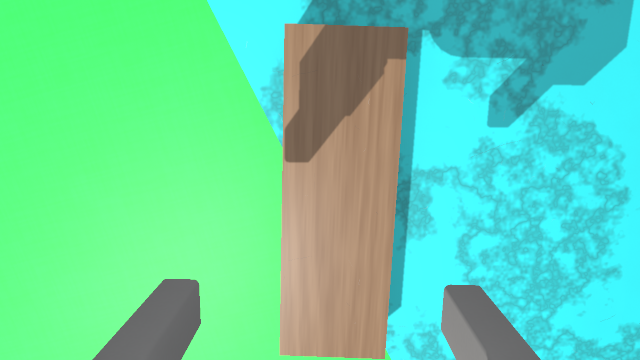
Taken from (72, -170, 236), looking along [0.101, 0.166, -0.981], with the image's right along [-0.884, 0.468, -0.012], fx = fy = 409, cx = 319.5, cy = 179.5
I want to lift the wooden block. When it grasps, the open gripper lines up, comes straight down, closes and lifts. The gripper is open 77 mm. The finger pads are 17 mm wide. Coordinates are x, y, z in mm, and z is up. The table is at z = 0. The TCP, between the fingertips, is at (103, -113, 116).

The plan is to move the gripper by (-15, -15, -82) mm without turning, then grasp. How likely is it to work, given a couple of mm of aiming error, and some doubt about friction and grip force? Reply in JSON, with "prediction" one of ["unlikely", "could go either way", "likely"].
{"prediction": "could go either way"}

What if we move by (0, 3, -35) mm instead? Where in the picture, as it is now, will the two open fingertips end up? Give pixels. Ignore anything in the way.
(230, 266) and (420, 270)

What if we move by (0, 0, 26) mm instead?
(169, 350) and (469, 357)

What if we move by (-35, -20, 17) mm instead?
(255, 217) and (551, 223)

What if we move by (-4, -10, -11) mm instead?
(206, 258) and (432, 263)

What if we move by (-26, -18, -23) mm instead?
(256, 200) and (470, 204)

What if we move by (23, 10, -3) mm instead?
(158, 352) and (388, 358)

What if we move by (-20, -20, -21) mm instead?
(235, 205) and (452, 209)
